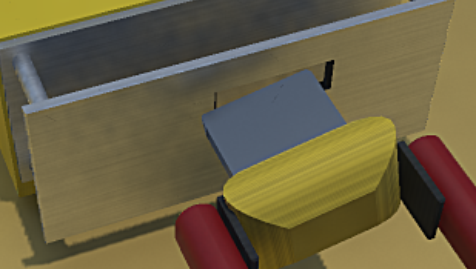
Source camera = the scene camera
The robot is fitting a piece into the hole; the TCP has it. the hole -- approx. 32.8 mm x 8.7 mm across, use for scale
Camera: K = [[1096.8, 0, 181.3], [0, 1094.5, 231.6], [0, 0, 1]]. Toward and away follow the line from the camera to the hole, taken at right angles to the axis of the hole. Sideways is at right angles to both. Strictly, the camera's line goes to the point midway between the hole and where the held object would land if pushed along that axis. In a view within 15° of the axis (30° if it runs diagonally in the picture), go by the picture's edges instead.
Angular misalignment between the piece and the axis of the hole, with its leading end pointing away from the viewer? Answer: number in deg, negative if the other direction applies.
0.0

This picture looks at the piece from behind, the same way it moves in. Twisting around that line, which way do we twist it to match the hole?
Clockwise.

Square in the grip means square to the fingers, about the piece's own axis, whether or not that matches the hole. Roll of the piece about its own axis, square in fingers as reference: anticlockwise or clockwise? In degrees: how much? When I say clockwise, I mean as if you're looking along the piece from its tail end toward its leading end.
anticlockwise, 11.7°

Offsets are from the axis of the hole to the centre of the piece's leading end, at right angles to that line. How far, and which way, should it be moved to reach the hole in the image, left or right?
5.3 mm right

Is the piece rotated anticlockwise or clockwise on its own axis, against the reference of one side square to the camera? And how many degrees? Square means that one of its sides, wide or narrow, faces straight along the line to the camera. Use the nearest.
clockwise, 12.8°

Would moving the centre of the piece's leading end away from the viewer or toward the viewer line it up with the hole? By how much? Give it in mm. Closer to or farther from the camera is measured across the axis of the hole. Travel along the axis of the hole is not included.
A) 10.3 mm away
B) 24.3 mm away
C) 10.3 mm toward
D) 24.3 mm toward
A

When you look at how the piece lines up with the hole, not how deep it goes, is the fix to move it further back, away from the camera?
Yes

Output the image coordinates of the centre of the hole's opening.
[274, 90]

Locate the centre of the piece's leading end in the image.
[256, 99]

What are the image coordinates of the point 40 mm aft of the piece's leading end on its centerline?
[324, 210]

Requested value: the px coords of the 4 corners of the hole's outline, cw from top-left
[218, 94], [330, 63], [327, 86], [217, 118]

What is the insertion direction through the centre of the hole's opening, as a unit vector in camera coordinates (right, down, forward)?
[-0.36, -0.72, 0.59]

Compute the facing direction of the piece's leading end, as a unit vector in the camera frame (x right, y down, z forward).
[-0.36, -0.72, 0.59]

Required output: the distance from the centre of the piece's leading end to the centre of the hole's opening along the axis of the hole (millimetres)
8.0 mm

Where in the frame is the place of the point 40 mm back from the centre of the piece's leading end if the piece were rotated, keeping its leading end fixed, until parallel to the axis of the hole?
[324, 210]

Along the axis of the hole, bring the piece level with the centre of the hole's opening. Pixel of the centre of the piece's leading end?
[243, 80]

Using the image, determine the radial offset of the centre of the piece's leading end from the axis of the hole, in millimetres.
11.6 mm
